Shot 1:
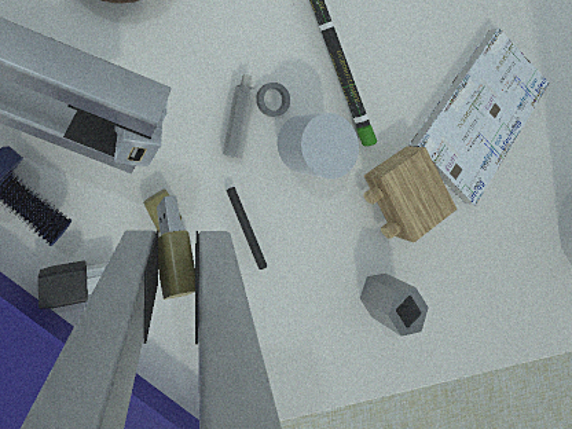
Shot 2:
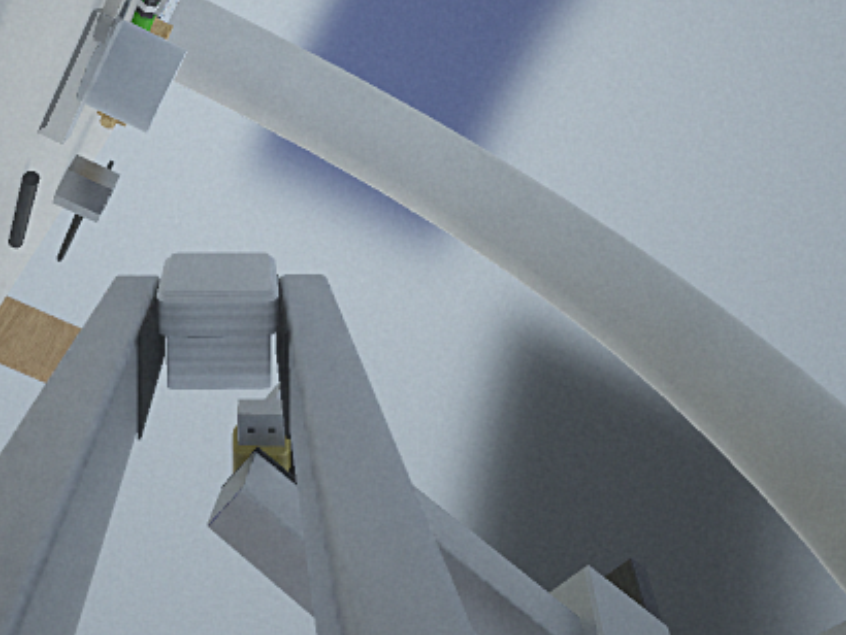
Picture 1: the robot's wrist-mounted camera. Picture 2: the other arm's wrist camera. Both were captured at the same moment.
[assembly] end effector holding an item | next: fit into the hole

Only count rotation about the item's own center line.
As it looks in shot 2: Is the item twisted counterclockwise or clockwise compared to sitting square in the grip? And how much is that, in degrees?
17° counterclockwise
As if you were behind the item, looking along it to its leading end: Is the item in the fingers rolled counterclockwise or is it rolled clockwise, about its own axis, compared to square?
clockwise
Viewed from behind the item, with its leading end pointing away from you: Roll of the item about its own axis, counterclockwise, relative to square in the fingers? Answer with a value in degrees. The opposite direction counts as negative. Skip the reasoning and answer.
-17
